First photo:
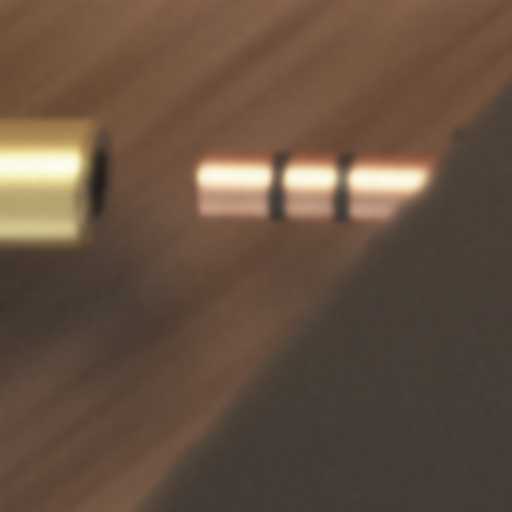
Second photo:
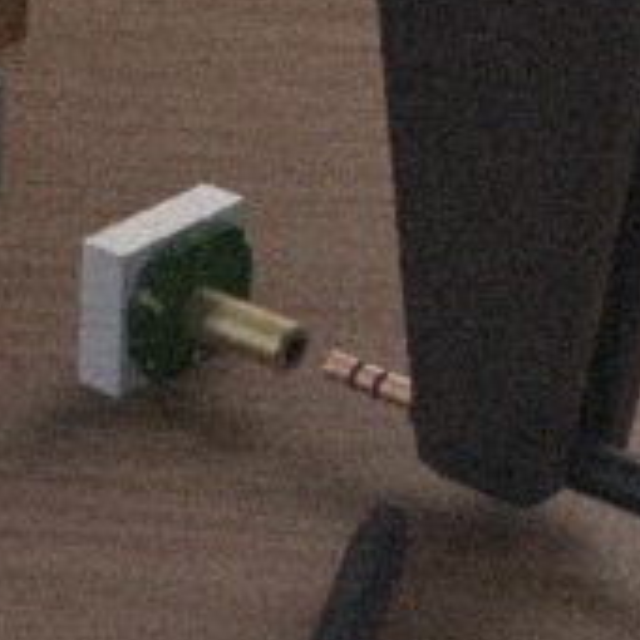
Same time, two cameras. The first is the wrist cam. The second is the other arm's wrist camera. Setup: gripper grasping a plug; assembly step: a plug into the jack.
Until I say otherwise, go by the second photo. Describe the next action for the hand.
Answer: It's lined up and straight, so push it straight in.
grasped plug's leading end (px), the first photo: [196, 184]
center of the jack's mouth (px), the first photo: [98, 183]
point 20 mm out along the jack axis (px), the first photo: [464, 182]
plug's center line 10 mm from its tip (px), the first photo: [379, 188]
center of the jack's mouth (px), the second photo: [293, 350]
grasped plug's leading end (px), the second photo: [329, 364]
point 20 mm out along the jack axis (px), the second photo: [430, 404]
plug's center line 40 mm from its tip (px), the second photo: [617, 477]
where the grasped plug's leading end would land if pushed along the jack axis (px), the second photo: [293, 349]
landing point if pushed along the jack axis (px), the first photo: [97, 184]
